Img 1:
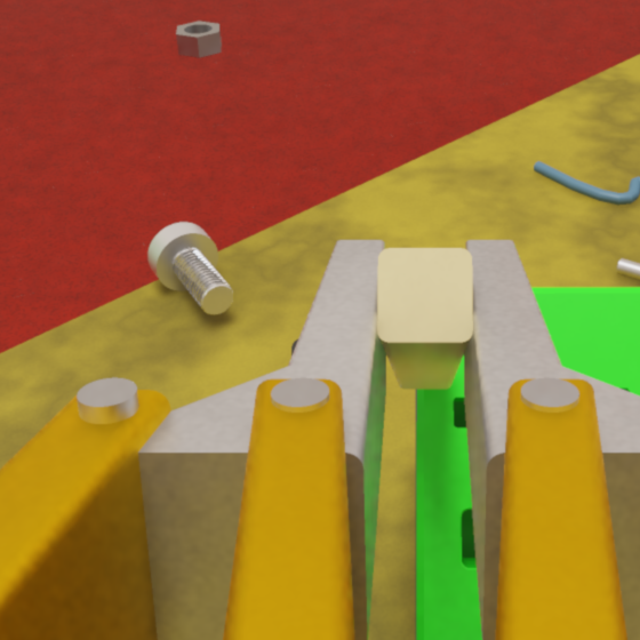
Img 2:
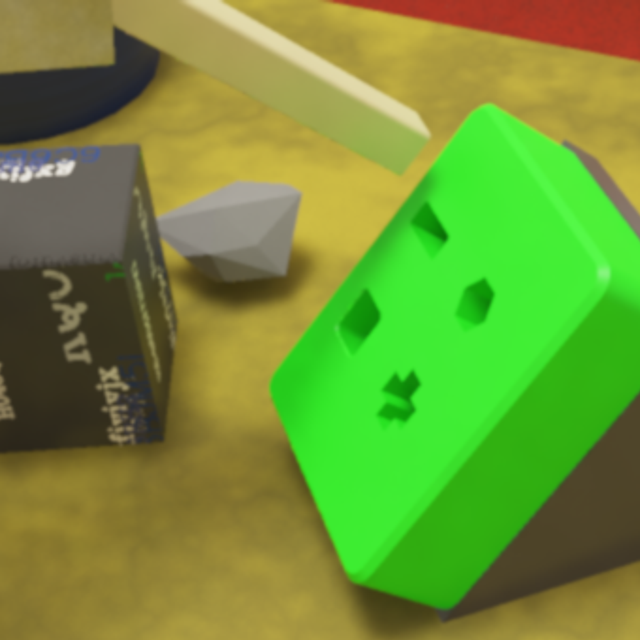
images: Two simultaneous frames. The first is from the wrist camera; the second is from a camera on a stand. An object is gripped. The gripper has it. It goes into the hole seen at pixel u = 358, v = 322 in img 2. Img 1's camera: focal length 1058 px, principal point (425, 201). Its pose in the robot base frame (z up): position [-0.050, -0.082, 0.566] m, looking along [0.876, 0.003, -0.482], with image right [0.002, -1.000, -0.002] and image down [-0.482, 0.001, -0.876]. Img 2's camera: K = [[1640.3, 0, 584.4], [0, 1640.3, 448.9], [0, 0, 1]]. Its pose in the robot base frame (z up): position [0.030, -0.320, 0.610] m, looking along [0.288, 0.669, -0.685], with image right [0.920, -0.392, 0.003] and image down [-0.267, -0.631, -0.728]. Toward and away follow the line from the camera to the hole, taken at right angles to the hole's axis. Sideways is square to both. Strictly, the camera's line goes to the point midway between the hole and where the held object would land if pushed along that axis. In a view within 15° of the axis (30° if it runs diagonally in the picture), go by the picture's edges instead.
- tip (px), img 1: (425, 362)
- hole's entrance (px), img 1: (489, 538)
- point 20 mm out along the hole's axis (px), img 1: (496, 549)
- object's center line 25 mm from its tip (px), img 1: (425, 348)
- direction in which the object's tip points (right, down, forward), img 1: [0.00, 0.23, 0.97]
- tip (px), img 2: (407, 143)
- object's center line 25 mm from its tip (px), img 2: (293, 81)
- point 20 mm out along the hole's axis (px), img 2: (268, 282)
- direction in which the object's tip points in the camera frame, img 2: [0.68, 0.29, 0.67]
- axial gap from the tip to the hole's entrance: 6.9 mm
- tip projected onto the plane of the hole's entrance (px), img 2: (436, 160)
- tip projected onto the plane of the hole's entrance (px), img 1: (425, 365)

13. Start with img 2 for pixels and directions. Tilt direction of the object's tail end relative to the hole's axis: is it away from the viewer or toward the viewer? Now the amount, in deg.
0 degrees

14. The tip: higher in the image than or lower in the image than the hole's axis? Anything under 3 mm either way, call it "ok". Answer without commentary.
higher

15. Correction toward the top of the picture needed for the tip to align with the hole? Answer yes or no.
no

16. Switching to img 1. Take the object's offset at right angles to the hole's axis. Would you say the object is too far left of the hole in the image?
Yes

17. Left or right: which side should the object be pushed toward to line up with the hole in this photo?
right
